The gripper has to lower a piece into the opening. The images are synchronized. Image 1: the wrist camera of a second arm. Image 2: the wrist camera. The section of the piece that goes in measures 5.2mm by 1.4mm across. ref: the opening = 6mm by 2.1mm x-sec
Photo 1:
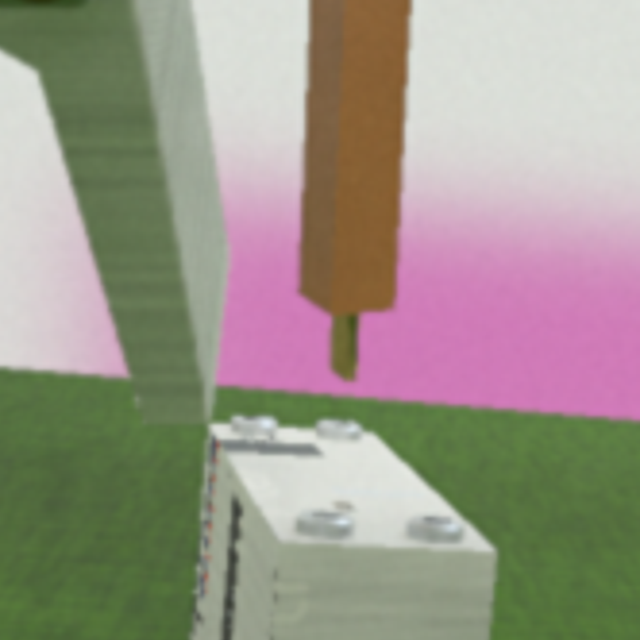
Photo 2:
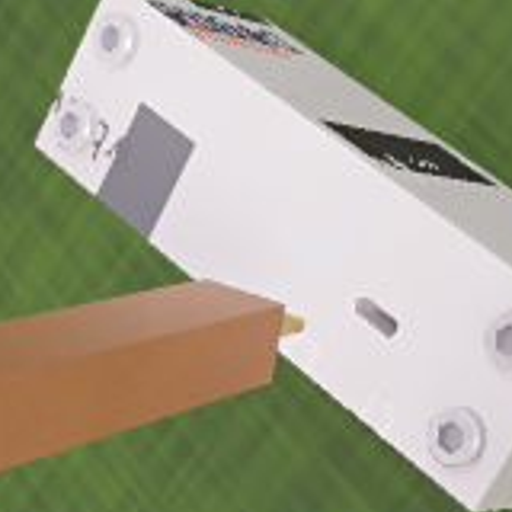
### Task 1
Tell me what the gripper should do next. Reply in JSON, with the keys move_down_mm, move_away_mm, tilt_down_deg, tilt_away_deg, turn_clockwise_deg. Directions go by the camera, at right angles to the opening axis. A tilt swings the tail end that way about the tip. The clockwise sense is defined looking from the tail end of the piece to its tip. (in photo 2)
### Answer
{"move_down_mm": -0.7, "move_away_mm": -1.2, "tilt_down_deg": -9, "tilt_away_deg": 7, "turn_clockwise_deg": 16}
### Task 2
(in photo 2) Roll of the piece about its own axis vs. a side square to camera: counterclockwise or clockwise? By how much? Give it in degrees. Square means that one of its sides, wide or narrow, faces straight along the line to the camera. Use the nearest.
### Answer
clockwise, 29°
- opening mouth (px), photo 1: (343, 505)
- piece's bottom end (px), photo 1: (342, 375)
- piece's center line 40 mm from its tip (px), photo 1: (359, 12)
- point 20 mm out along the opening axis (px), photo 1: (359, 327)
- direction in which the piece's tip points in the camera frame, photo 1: [-0.07, 0.95, 0.30]
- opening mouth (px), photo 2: (375, 316)
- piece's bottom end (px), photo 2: (283, 318)
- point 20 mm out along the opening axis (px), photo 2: (259, 309)
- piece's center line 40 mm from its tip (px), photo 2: (33, 384)
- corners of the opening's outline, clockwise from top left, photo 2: (360, 292), (400, 323), (390, 340), (351, 309)
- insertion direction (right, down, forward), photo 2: [0.64, -0.01, 0.77]
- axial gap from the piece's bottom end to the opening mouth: 14 mm
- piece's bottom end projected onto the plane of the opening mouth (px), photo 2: (365, 322)
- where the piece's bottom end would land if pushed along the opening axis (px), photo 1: (331, 503)
